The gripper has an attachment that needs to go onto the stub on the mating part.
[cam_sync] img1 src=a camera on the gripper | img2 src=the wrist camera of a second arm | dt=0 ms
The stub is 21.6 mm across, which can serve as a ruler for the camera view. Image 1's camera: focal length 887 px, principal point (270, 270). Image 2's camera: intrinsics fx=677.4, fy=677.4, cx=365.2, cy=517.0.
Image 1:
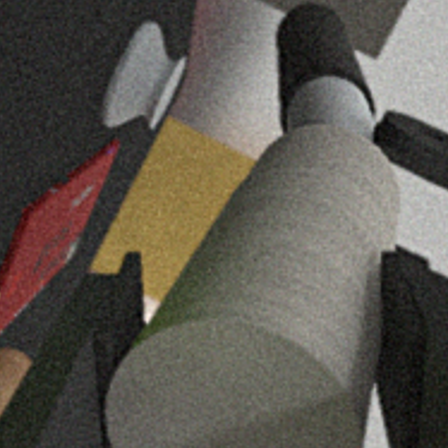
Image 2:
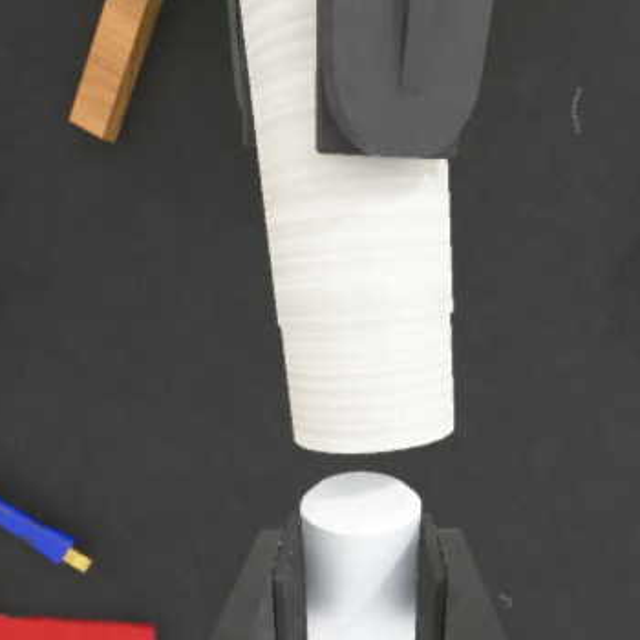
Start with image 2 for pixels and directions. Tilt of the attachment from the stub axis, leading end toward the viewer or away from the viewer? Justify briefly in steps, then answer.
If it were straight, the attachment would be seen about 67° from end-on
It's seen about 77° from end-on
Its rear end leans 77 - 67 = 10° away from the viewer, so its leading end points toward the viewer
Final answer: Toward

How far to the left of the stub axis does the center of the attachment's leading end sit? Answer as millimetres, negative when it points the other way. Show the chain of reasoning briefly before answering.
Leading end at (374, 432), stub at (360, 493)
Gap along the axis ≈ 8.8 mm
Pushed straight on, it lands at (373, 476)
Its miss has a component of 12.9 px to the right
Scale that way ≈ 5.47 px/mm
Offset = 12.9 / 5.47 = 2.4 mm
Final answer: -2.4

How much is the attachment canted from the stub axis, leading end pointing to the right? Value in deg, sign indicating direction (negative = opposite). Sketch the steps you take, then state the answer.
Leading end at (374, 432)
30 mm back along its center line: (360, 255)
If it were straight, that would be at (375, 257)
The difference has a component of 14.7 px to the left
At about 6.17 px/mm, that's 14.7 / 6.17 = 2.4 mm
Its rear end leans asin(2.4 / 30) = 5° that way, so its leading end points to the right
Final answer: 5

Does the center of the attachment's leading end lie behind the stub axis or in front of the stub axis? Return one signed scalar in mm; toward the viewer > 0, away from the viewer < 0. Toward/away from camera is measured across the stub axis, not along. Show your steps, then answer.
Image 2: leading end at (374, 432), stub at (360, 493)
Image 1: leading end at (323, 198), stub at (347, 206)
Let g be the gap along the axis, d the offset away from image 2's camera, and s the offset to the right in image 2
s ≈ 2.4 mm
In image 2 it looks 11.0 mm out along the axis: 0.88 g + 0.47 d - 0.01 s = 11.0
In image 1 it looks -4.0 mm across the axis (right is positive): -0.79 d + 0.62 s = -4.0
Solving: g = 8.8 mm, d = 6.9 mm
Final answer: -6.9
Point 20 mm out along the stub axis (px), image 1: (356, 247)
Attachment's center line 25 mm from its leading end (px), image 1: (302, 253)
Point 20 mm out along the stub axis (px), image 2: (360, 386)
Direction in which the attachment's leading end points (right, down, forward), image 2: [0.08, 0.94, 0.34]
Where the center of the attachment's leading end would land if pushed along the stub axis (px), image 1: (320, 182)

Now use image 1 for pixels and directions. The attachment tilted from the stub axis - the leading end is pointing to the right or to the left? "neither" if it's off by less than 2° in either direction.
Right
